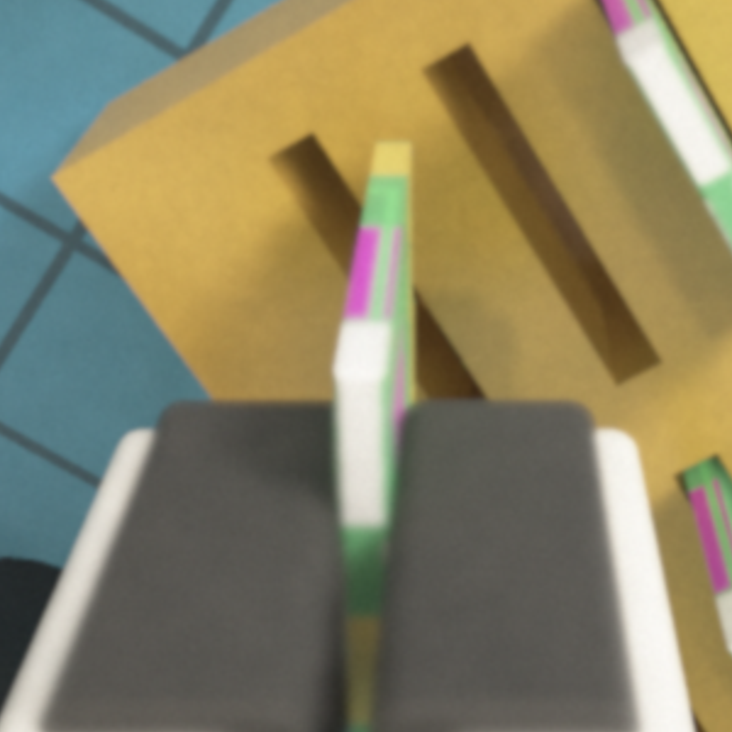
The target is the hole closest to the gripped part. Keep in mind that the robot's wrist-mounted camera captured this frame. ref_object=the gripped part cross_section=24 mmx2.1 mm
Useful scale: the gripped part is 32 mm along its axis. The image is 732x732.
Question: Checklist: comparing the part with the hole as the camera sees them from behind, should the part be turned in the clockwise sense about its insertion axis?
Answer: No

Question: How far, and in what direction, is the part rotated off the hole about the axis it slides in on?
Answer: 31 degrees clockwise

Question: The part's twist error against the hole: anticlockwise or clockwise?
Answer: The twist error is clockwise.
